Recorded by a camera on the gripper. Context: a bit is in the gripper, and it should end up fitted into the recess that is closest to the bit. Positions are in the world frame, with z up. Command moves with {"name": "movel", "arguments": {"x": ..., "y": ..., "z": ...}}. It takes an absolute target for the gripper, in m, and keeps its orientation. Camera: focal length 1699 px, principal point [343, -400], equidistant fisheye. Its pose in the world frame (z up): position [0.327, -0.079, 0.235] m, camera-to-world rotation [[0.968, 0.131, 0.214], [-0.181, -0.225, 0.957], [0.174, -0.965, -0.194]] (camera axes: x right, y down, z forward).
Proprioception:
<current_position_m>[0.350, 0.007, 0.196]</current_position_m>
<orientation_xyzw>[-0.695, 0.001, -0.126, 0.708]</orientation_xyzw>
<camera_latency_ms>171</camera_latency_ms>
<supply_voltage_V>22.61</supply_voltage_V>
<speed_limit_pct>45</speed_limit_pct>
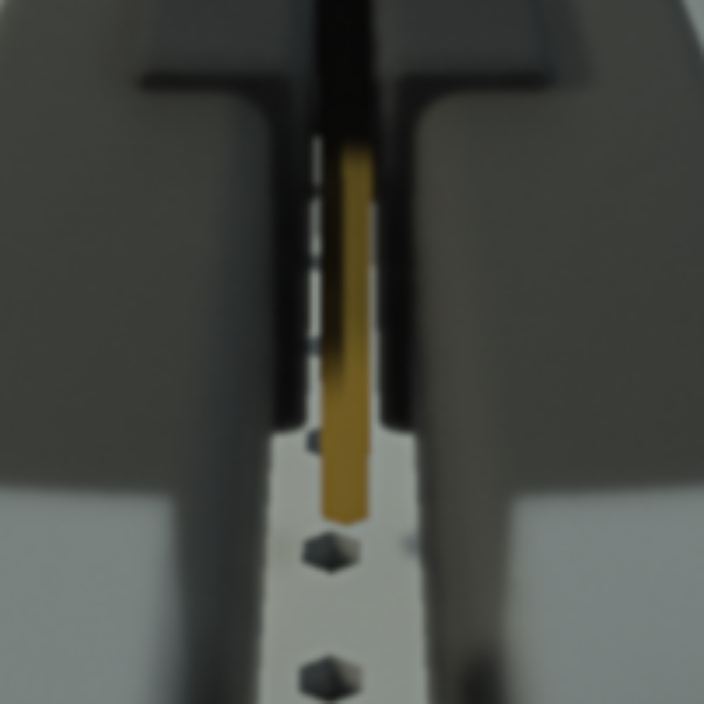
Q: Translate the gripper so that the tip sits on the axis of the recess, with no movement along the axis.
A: {"name": "movel", "arguments": {"x": 0.349, "y": 0.007, "z": 0.196}}
